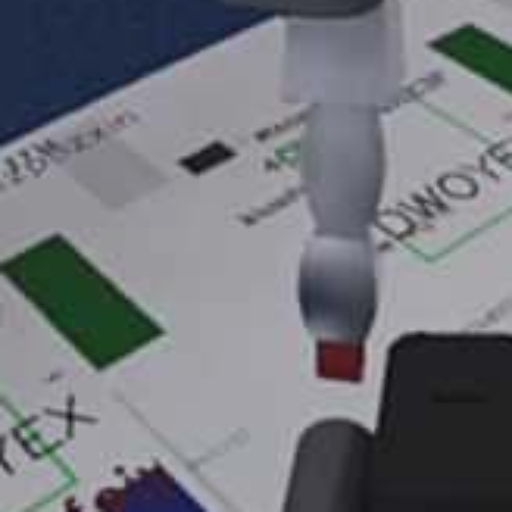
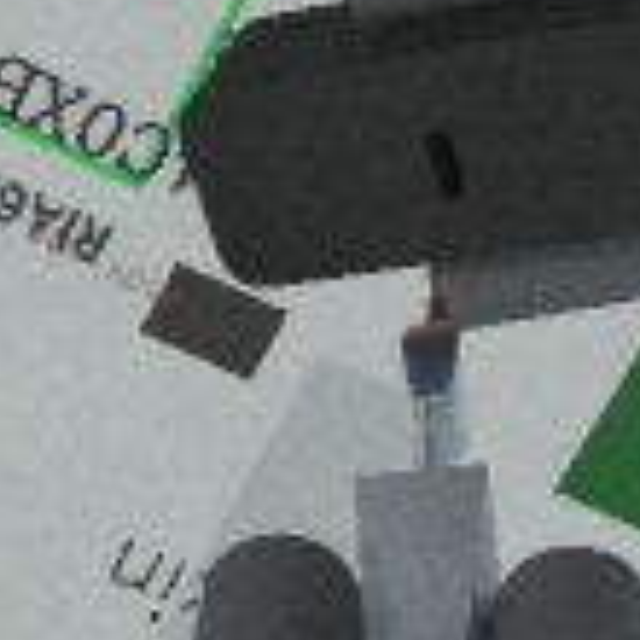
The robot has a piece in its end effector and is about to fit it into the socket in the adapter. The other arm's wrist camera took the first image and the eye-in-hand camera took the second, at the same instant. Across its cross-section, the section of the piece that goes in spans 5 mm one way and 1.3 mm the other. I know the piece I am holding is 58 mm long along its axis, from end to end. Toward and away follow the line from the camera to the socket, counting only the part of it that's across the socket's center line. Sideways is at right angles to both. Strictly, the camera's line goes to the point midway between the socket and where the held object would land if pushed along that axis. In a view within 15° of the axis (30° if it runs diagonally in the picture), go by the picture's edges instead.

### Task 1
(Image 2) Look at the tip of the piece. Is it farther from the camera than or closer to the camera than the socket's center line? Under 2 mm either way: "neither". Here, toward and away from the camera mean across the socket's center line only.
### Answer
Farther
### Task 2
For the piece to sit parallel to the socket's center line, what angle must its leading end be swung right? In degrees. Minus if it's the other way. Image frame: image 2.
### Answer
8
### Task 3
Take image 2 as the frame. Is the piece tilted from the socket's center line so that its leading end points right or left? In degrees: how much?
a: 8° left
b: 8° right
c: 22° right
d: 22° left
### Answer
a
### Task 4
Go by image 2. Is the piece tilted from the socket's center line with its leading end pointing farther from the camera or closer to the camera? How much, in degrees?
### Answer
Farther, 9°
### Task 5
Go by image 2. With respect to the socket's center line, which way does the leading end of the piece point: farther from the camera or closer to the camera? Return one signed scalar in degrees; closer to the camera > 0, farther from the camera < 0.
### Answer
-9
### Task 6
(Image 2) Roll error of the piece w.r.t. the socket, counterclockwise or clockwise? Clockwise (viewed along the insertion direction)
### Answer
Clockwise
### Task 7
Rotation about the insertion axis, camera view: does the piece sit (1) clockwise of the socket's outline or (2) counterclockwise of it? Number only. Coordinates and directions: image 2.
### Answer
1
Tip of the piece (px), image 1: (340, 378)
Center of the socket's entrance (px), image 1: (458, 398)
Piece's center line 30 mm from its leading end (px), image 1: (343, 107)
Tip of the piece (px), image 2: (439, 325)
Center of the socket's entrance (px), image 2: (445, 166)
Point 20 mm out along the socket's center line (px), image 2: (382, 300)
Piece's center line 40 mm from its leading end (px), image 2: (427, 605)
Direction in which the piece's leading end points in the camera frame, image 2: [0.03, -0.41, 0.91]
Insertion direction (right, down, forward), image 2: [0.22, -0.49, 0.84]
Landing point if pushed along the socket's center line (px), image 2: (440, 322)
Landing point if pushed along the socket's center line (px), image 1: (340, 381)
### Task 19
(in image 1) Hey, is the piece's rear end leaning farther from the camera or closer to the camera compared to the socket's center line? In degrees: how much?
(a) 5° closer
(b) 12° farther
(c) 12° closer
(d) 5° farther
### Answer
c
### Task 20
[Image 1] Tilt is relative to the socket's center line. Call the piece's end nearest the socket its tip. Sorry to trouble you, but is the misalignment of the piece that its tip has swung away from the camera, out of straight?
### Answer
Yes
